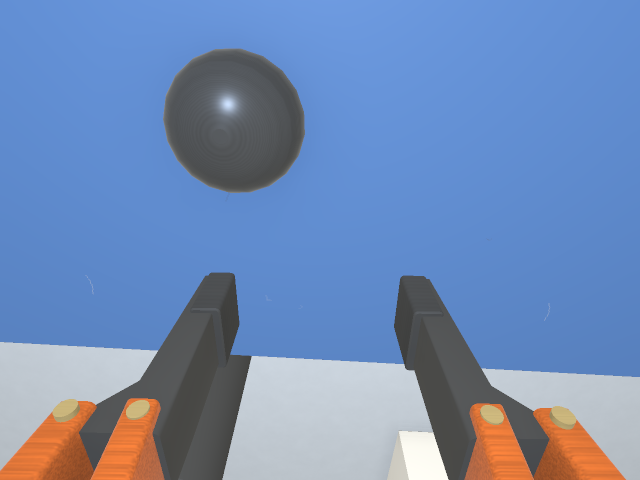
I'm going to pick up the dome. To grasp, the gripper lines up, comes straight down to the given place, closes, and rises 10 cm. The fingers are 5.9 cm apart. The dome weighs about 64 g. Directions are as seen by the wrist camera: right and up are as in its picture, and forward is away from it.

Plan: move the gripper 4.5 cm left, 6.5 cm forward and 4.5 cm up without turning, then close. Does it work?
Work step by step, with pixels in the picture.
Open fingertips: (182, 198) and (290, 200)
Their height above the table: 1.7 cm
Way in: clear.
The fingers overlap it by 0.8 cm from their tips.
They only catch its edge, so the first finger pushes it aside.
Answer: No
